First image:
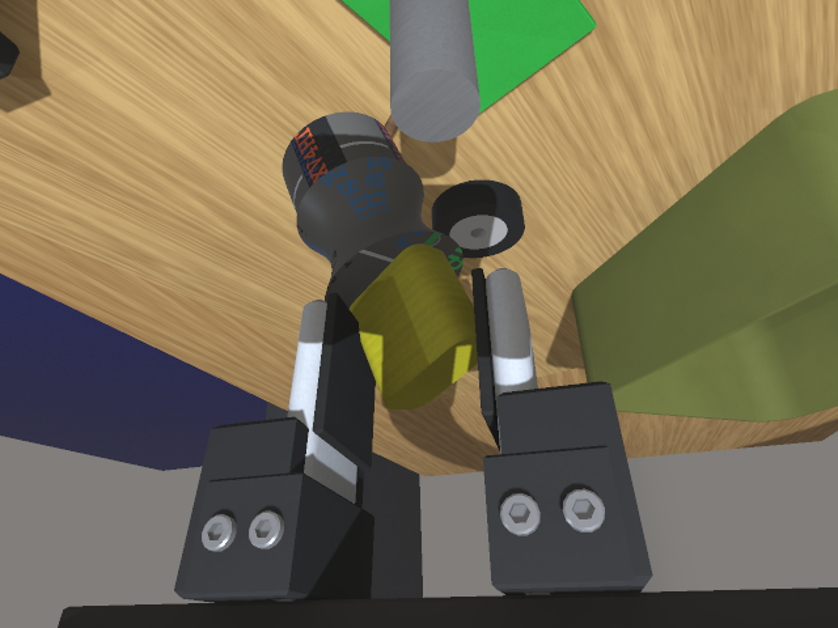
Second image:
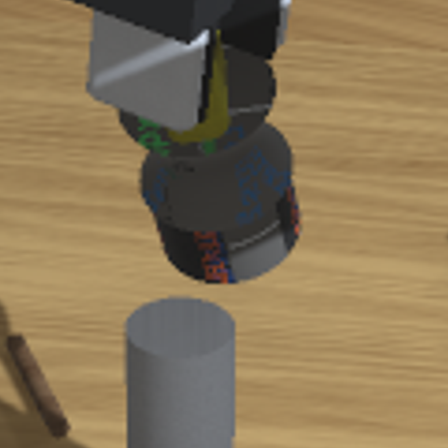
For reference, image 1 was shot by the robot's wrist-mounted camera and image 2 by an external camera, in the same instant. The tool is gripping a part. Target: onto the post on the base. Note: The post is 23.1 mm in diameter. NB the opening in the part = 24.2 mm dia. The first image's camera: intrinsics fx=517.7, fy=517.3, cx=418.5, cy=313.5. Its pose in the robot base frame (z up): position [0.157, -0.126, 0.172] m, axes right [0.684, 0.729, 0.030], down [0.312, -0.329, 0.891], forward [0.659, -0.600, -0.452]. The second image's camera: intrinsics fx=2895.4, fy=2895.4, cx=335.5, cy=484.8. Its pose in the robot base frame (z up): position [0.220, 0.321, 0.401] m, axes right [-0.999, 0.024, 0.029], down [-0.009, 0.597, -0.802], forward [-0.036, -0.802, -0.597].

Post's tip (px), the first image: (435, 108)
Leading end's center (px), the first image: (339, 162)
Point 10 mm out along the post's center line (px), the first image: (437, 137)
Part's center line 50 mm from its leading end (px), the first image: (407, 309)
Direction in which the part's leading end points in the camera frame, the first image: [-0.37, -0.78, 0.50]
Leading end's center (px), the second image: (231, 229)
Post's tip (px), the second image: (180, 326)
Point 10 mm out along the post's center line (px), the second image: (180, 286)
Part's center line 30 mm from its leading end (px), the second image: (207, 137)
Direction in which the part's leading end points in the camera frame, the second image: [0.14, 0.56, 0.82]
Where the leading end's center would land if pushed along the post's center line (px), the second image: (230, 263)
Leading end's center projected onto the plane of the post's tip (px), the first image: (340, 139)
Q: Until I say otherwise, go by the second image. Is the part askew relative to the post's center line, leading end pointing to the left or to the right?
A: Right
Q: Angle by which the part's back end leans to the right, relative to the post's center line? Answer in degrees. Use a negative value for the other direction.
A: -10
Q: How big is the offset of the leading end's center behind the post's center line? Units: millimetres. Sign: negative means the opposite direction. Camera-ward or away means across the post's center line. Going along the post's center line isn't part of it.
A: 25.1
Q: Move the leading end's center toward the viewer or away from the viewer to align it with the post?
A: Toward
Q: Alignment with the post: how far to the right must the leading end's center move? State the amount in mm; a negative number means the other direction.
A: -10.7
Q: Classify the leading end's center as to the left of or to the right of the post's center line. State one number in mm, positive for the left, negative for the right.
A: -10.7
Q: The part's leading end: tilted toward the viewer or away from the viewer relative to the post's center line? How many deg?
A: Away, 18°
